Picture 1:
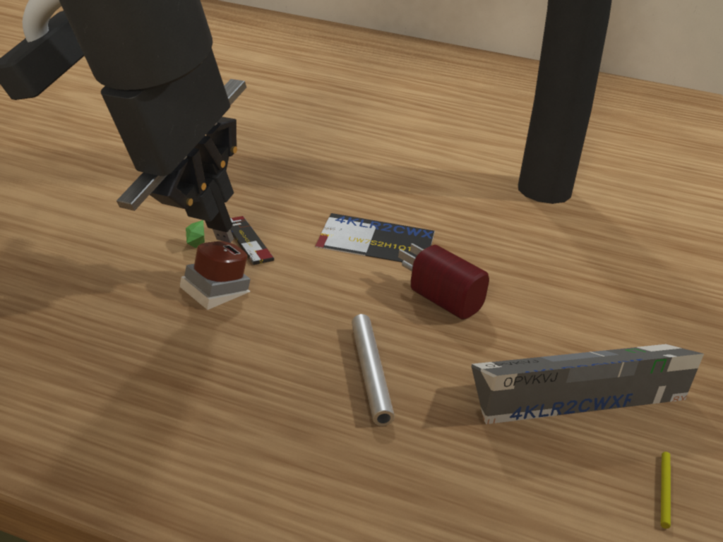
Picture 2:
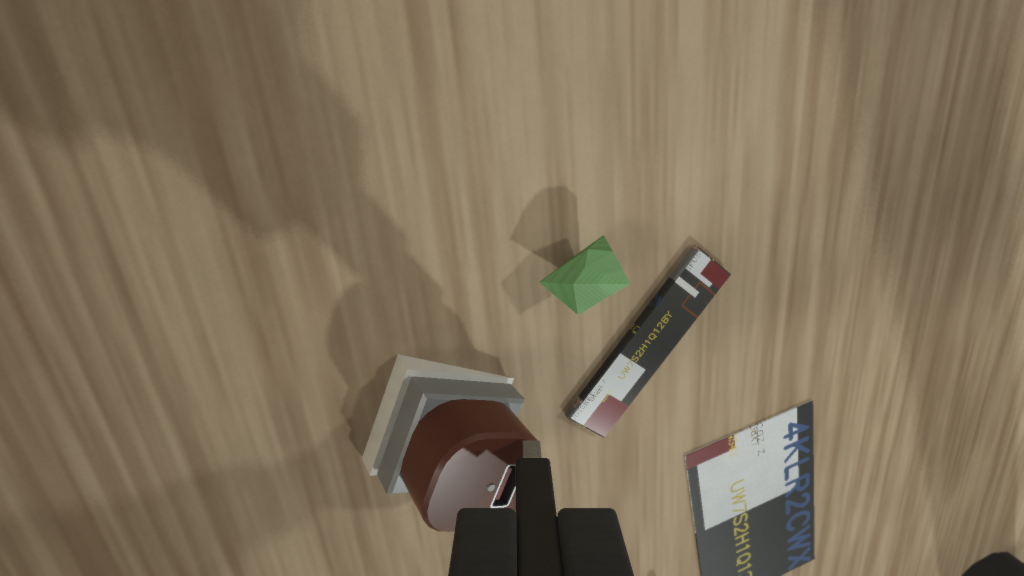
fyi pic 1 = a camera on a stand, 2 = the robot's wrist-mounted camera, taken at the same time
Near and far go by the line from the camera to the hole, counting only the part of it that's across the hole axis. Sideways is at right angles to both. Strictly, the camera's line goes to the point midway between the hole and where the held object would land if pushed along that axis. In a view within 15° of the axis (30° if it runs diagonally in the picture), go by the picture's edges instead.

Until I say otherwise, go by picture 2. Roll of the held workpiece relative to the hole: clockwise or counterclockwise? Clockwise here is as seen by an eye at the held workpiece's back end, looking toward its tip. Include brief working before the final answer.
Across its tip, its midline runs from (521, 461) to (539, 461)
Matched to the hole, that would run from (522, 459) to (539, 464)
So it's rolled about 21° counterclockwise
Answer: Counterclockwise
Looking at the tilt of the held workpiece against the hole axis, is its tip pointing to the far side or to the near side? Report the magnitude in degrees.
Far side, 26°
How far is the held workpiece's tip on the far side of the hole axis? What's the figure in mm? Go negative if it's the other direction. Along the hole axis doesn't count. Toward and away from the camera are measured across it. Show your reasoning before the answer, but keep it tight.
Picture 2: tip at (530, 461), hole at (507, 486)
Picture 1: tip at (225, 239), hole at (231, 249)
Let g be the gap along the axis, d the offset away from picture 2's camera, and s the offset to the right in picture 2
s ≈ 8.2 mm
In picture 2 it looks -1.0 mm out along the axis: 0.79 g + 0.61 d - 0.02 s = -1.0
In picture 1 it looks -5.7 mm across the axis (right is positive): 1.0 d - 0.03 s = -5.7
Solving: g = 3.2 mm, d = -5.5 mm
Answer: -5.5
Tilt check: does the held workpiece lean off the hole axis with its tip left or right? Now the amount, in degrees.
Right, 19°
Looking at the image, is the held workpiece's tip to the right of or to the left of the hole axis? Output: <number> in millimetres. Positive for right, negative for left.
8.2
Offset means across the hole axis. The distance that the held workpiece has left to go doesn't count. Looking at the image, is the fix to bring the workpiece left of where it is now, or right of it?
The fix is to bring it left.
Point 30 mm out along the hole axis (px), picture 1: (239, 209)
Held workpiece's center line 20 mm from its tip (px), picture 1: (216, 218)
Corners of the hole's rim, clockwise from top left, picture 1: (223, 246), (229, 245), (239, 253), (234, 254)
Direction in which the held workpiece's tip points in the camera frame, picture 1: [0.16, 0.68, 0.71]
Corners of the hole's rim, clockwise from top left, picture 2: (508, 466), (524, 465), (507, 505), (491, 506)
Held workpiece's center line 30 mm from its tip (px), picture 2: (535, 544)
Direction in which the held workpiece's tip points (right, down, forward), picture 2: [0.00, -0.24, 0.97]
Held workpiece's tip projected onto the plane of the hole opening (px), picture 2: (524, 453)
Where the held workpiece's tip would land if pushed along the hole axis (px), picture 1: (224, 243)
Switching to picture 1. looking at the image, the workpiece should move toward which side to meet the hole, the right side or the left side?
the right side
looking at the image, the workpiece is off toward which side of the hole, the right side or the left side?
the left side
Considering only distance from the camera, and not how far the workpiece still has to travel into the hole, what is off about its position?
It is too far from the camera
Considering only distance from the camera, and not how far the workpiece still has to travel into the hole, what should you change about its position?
Move it closer to the camera
